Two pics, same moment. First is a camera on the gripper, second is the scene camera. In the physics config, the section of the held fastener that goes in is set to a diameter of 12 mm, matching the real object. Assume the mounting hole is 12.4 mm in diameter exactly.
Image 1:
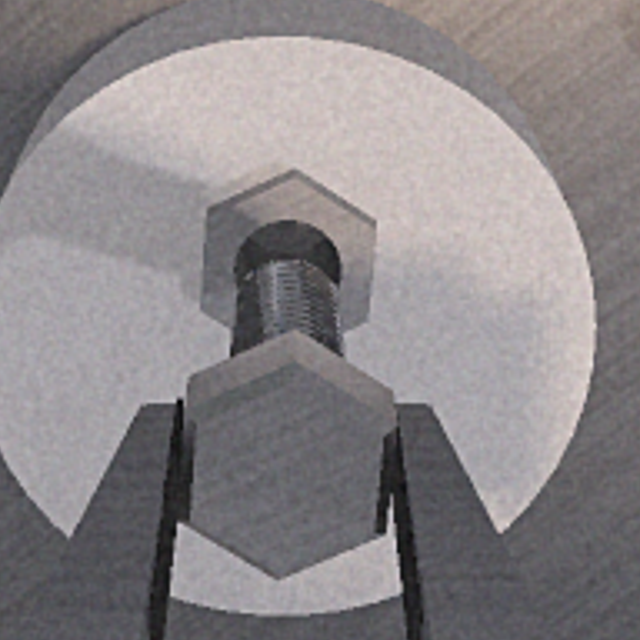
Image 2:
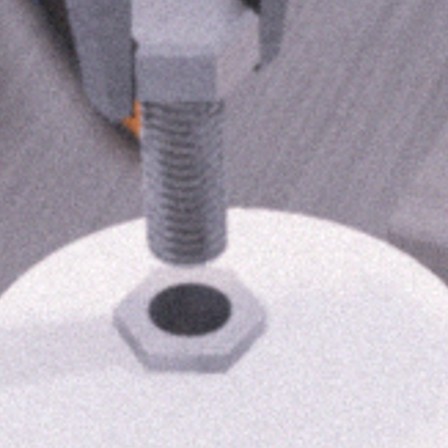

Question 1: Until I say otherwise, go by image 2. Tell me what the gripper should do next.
It's lined up and straight, so slide it straight in.

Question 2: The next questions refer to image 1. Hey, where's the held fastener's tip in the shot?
(288, 308)

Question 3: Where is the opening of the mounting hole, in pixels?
(287, 270)

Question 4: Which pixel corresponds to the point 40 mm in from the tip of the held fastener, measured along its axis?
(286, 475)

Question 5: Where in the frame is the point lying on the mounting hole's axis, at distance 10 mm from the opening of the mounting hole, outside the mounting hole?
(287, 303)

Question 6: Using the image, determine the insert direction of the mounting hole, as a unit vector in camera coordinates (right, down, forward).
[-0.01, -0.34, 0.94]

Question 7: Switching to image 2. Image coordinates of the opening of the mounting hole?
(190, 309)

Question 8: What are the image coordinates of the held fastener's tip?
(187, 245)

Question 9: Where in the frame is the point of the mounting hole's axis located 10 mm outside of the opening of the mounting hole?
(188, 256)

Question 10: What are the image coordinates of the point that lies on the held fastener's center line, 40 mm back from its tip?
(178, 14)

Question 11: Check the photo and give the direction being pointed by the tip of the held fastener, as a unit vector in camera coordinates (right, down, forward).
[0.08, 0.79, 0.60]

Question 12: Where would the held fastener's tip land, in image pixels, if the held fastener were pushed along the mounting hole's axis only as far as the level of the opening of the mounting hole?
(189, 308)

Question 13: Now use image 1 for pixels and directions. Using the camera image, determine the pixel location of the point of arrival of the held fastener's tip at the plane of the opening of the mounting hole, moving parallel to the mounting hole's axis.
(287, 269)
